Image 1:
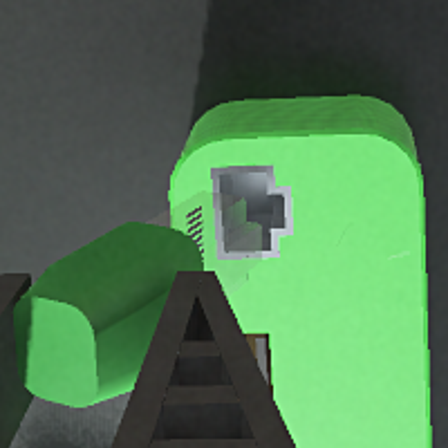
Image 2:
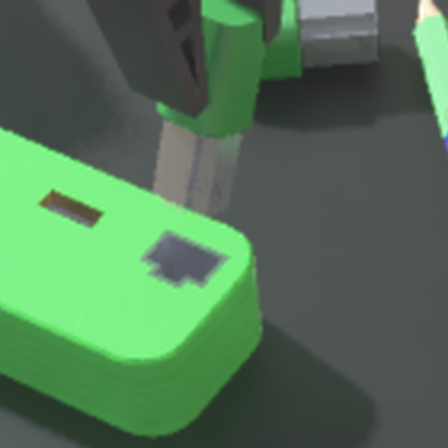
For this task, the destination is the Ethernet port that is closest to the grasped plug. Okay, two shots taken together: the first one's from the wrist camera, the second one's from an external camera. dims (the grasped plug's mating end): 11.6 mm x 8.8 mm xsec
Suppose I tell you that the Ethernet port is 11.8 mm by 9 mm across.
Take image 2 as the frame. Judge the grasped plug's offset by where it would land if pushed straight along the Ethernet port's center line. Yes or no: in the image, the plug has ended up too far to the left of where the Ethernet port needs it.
No
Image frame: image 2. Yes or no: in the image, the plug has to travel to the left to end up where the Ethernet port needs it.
Yes
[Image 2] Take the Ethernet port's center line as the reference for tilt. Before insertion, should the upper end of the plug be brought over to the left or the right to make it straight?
left
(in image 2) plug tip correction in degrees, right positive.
16.5
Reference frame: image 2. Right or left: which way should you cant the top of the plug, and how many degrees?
Left, 16.5 degrees
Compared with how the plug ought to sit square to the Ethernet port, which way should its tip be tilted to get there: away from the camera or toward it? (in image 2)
Away from the camera
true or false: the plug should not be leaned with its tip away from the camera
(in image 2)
false
